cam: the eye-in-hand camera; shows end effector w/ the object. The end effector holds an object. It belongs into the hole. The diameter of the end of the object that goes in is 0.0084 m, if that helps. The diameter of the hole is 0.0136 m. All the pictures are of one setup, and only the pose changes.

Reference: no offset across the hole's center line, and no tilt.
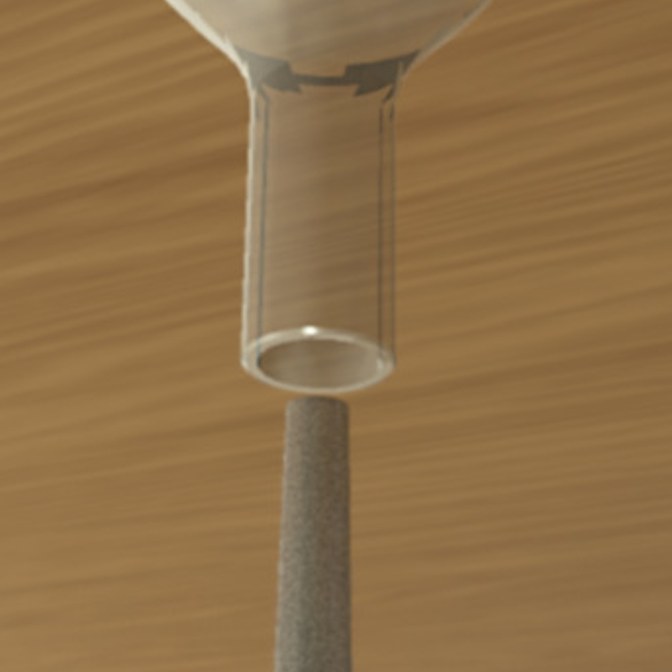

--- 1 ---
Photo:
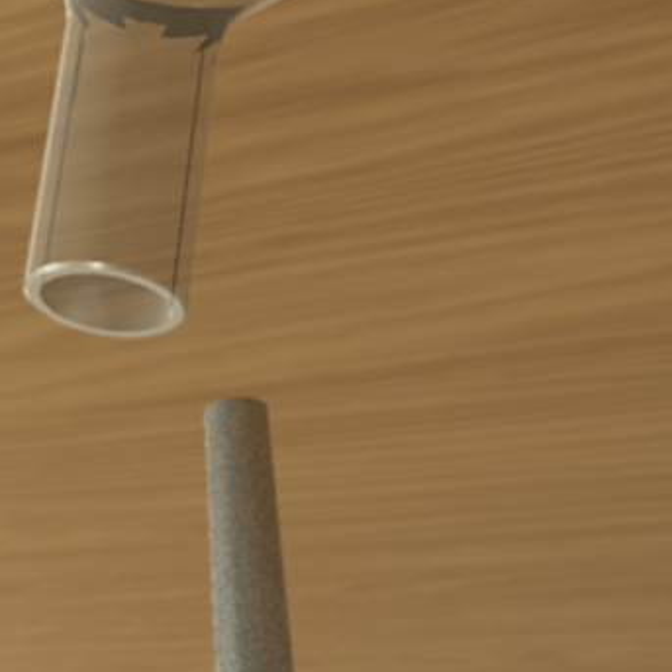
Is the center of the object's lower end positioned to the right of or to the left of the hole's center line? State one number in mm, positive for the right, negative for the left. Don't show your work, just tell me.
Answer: 15
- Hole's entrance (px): [106, 304]
